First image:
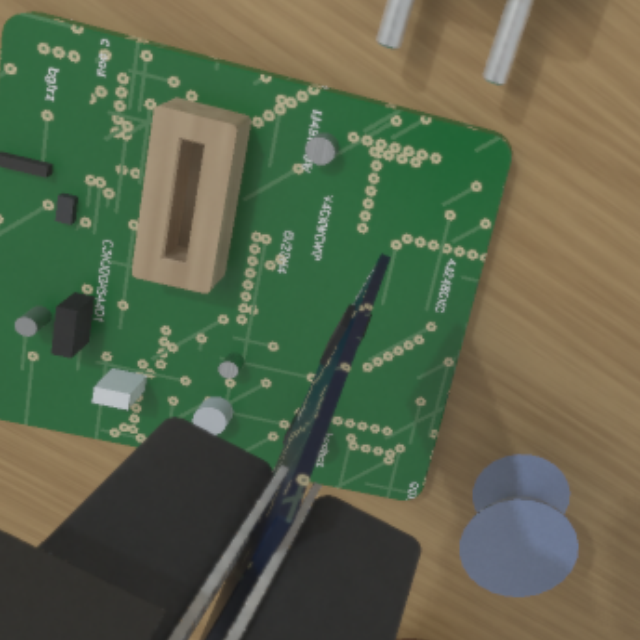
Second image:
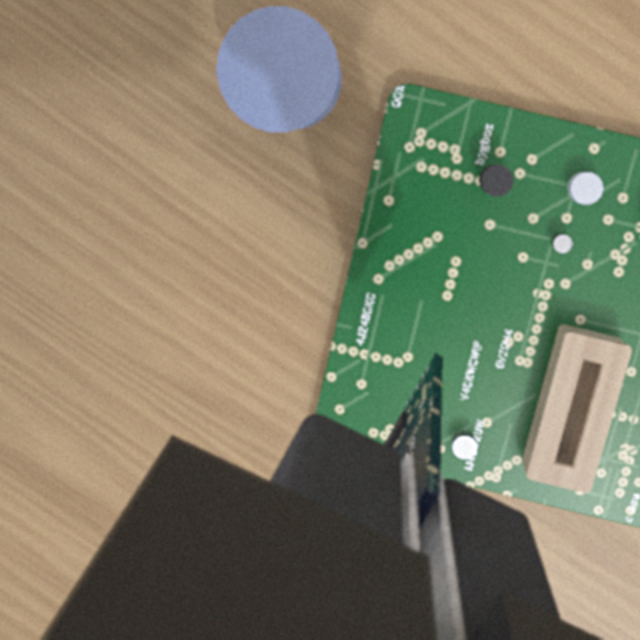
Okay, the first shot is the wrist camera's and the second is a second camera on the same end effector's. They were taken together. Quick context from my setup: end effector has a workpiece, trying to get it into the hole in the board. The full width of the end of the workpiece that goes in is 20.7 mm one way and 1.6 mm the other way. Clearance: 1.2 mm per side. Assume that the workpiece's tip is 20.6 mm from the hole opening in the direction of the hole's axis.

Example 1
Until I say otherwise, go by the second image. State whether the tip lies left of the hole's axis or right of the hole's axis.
left

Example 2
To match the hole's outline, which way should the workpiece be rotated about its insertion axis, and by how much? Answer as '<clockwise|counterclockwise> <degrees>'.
counterclockwise 15

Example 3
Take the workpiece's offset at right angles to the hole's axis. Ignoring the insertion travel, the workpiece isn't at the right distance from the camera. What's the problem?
It's too close to the camera.

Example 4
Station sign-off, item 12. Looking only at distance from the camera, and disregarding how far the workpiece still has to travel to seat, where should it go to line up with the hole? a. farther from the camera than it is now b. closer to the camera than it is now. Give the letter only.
a

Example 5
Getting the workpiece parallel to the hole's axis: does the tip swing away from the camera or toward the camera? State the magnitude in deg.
2 degrees toward

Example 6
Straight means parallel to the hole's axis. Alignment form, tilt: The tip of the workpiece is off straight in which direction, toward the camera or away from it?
The tip is off straight by 2° away from the camera.

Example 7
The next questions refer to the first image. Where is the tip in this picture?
[356, 307]

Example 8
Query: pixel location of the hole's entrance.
[182, 203]

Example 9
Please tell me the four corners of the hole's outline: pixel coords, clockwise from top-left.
[180, 139], [203, 145], [185, 263], [163, 258]

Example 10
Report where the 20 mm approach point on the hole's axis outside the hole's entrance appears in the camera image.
[125, 246]

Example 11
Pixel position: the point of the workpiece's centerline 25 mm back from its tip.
[318, 400]

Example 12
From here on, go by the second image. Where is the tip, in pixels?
[411, 402]

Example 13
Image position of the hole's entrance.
[578, 414]

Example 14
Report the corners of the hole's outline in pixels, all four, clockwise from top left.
[583, 360], [602, 364], [572, 466], [554, 462]

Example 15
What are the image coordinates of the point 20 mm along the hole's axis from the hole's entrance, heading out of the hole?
[602, 452]

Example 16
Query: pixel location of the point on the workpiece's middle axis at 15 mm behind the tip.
[407, 432]

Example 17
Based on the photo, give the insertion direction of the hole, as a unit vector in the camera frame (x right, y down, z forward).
[0.05, -0.13, 0.99]

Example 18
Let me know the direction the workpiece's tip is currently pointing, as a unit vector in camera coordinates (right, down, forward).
[0.08, -0.11, 0.99]

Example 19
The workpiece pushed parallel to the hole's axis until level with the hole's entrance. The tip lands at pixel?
[413, 369]

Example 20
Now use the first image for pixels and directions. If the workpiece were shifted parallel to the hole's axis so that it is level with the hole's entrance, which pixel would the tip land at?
[382, 255]
